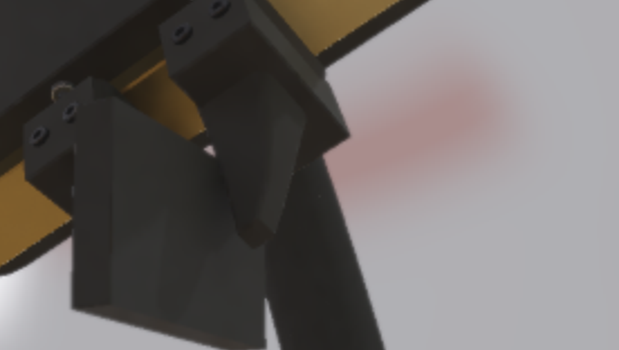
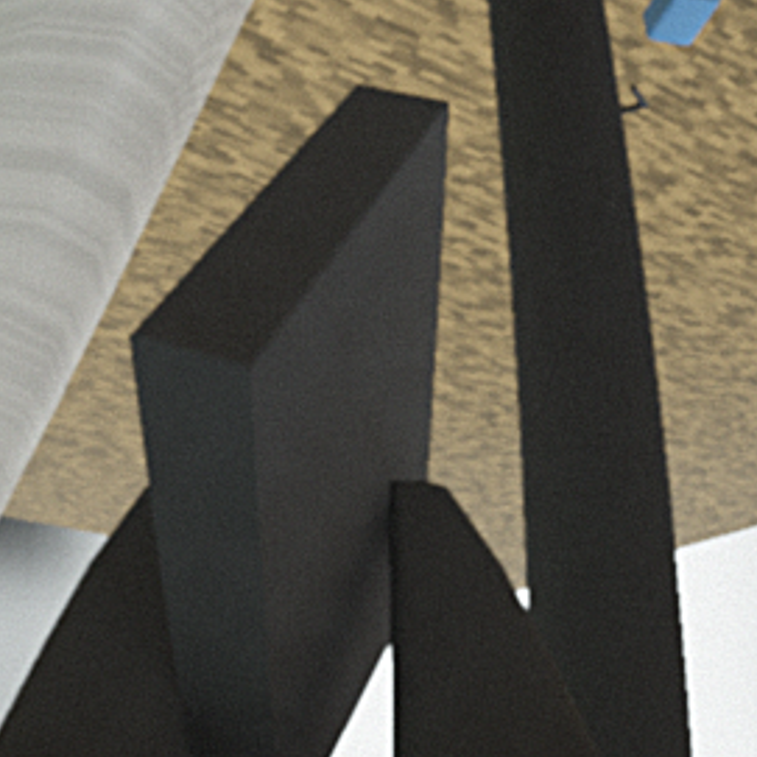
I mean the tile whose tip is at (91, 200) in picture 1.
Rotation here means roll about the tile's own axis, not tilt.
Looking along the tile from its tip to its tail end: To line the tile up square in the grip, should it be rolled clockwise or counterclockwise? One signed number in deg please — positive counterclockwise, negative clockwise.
22.7

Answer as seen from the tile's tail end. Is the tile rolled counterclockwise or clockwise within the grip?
Counterclockwise
